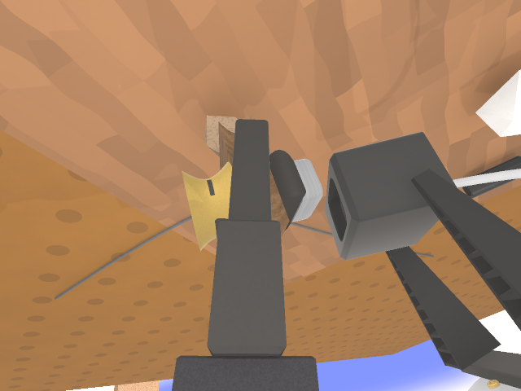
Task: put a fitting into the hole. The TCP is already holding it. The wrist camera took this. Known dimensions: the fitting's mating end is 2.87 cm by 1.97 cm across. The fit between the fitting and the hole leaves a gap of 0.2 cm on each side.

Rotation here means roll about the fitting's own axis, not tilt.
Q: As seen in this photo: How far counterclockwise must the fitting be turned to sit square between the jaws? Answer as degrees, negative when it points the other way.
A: 10.2

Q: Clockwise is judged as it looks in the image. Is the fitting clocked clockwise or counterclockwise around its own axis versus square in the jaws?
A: clockwise

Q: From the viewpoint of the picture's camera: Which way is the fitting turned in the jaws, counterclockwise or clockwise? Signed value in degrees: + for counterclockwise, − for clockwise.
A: -10.2

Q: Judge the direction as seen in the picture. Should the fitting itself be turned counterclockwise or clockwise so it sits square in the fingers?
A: counterclockwise
